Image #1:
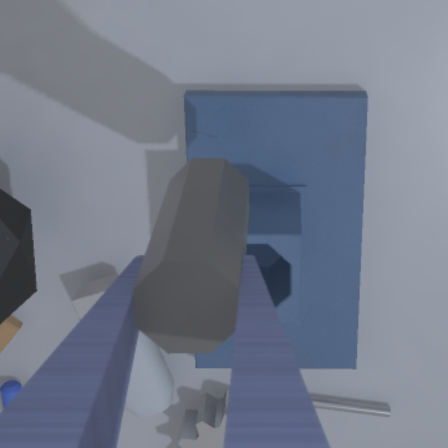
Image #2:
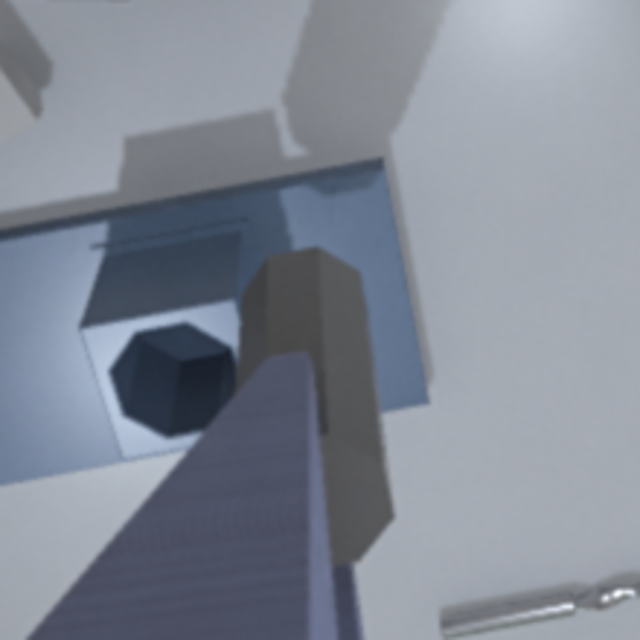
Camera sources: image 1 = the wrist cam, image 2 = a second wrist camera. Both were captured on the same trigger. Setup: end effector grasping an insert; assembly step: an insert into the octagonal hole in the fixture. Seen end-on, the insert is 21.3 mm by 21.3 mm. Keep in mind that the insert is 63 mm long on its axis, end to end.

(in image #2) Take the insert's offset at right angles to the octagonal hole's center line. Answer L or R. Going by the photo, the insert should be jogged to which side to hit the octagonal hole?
L
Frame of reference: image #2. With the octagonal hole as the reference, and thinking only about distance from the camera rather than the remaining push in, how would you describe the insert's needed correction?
Further from the camera
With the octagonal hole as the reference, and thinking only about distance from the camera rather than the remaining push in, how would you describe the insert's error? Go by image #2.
Closer to the camera than the target
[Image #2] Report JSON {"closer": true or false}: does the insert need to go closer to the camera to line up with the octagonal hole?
{"closer": false}
